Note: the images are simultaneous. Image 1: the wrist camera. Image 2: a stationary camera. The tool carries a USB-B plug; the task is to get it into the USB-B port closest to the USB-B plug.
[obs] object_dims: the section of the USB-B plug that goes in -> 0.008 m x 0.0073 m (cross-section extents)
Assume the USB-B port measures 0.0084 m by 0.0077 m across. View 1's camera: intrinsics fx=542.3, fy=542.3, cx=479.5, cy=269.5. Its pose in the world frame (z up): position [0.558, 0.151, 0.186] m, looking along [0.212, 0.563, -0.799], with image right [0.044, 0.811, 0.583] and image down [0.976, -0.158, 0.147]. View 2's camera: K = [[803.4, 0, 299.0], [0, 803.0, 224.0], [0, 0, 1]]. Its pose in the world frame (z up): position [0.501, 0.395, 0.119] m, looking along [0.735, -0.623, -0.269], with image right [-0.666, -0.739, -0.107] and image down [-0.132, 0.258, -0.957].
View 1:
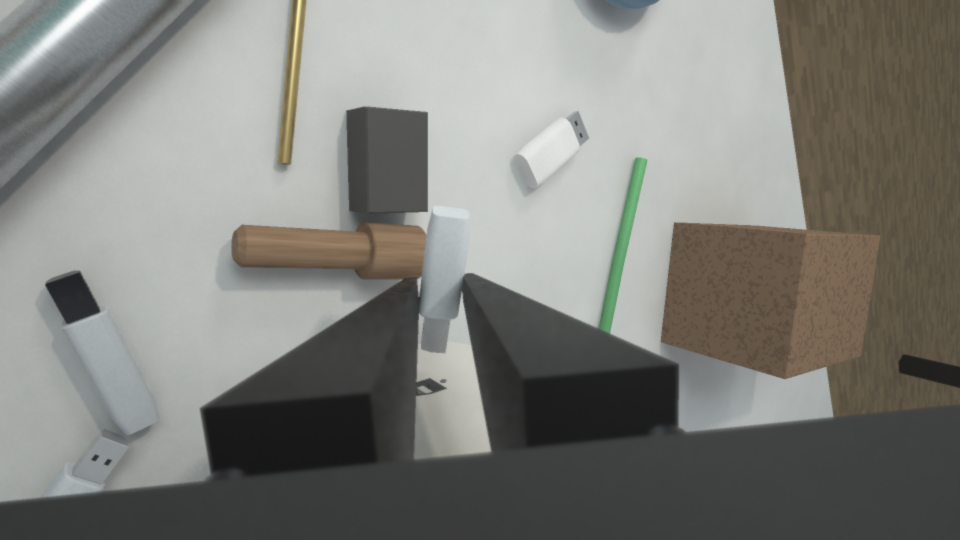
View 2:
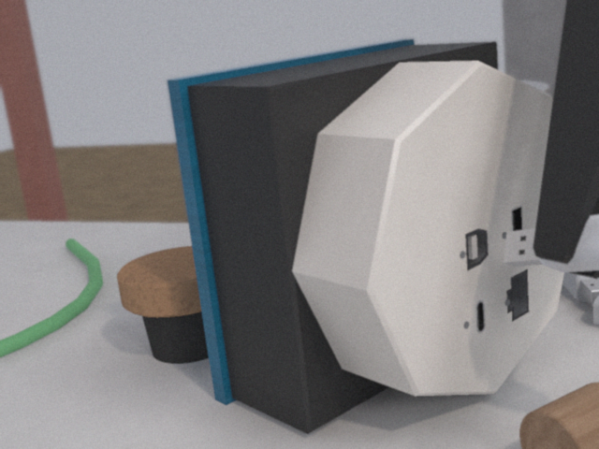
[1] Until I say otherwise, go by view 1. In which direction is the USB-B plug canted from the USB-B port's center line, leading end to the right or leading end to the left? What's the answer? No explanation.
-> Left
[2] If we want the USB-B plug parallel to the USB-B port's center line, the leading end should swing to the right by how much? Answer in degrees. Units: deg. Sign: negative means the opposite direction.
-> +10
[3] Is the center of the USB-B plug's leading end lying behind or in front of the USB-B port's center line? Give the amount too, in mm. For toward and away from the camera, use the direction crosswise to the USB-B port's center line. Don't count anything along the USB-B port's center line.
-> 0.5 mm in front
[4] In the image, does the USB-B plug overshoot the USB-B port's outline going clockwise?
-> Yes.
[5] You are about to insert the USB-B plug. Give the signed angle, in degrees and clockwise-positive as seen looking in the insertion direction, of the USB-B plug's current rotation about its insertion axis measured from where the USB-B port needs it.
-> +31°
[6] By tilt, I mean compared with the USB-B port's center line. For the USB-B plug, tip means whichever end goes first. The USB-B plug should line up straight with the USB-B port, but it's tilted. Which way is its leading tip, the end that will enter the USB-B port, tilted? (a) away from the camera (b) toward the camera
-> a
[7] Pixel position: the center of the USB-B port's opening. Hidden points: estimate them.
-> [425, 387]
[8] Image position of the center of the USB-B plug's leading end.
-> [433, 345]
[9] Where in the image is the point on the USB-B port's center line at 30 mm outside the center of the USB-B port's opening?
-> [418, 292]
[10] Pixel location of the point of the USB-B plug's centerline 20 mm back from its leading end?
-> [441, 285]
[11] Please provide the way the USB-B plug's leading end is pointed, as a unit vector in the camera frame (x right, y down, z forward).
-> [-0.15, 0.91, 0.38]
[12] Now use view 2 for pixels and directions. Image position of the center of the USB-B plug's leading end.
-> [513, 250]
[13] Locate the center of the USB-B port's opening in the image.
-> [477, 247]
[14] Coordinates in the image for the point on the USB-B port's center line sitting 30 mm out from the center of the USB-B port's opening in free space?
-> [579, 266]
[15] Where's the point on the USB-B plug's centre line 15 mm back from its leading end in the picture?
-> [563, 246]
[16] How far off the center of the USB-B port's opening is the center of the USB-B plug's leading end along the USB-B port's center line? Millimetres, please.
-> 13.4 mm
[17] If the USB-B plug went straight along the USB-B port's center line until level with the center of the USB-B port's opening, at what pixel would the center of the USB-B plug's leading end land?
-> [470, 243]
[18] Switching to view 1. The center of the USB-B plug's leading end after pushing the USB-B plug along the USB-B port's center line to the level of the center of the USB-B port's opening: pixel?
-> [435, 387]
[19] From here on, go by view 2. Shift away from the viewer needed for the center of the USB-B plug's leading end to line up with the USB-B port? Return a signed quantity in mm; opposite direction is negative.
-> +3.2
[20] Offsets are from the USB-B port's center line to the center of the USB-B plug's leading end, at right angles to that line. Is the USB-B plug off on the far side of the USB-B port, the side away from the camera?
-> No
